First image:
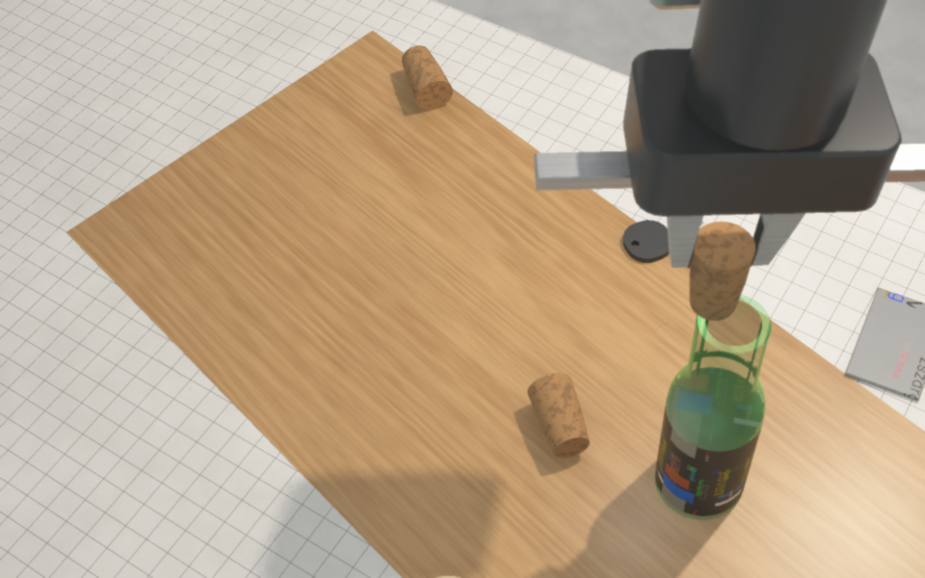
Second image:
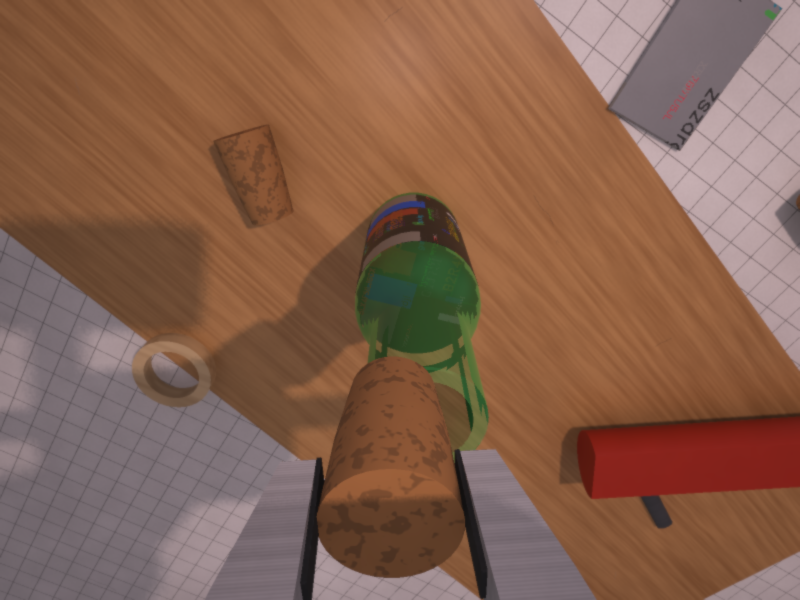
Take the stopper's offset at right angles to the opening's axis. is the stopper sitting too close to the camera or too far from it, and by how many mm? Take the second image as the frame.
too close to the camera, 8 mm

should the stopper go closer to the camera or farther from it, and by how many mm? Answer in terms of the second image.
farther from the camera, 8 mm

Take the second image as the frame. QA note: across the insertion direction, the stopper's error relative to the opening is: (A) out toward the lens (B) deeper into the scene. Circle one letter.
A

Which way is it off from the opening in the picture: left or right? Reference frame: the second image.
Left

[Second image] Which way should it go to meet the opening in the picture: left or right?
Right

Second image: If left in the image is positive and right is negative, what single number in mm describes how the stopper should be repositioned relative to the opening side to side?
-6 mm
